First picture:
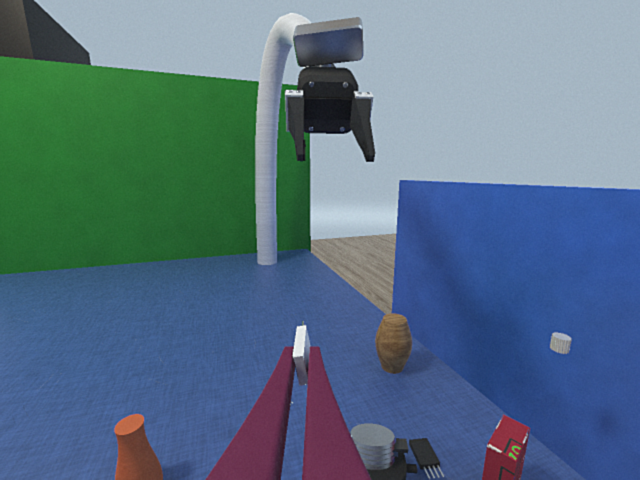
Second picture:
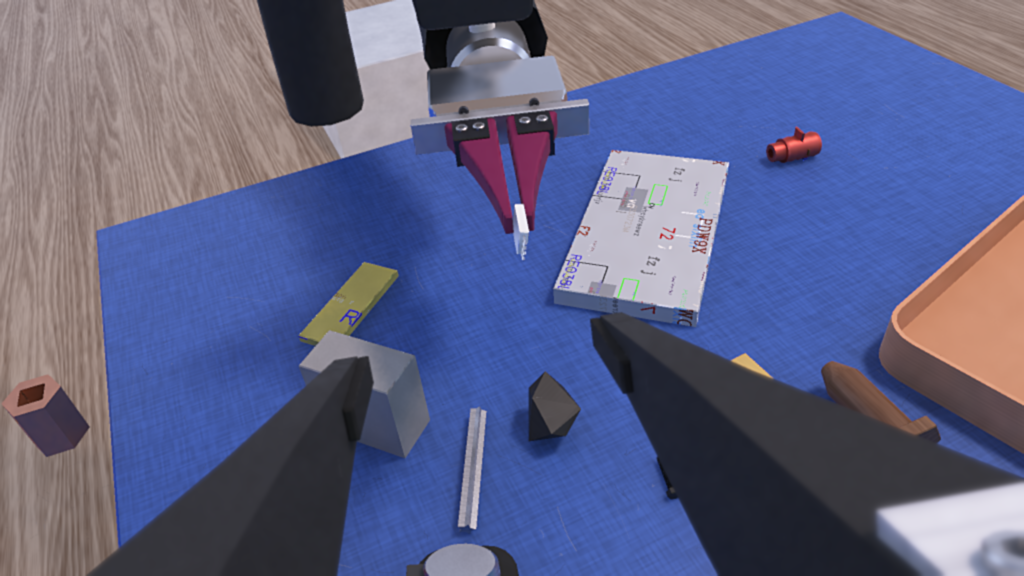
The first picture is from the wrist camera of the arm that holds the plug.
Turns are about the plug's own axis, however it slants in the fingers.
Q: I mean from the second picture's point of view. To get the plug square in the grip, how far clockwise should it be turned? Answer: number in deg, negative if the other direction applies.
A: -10
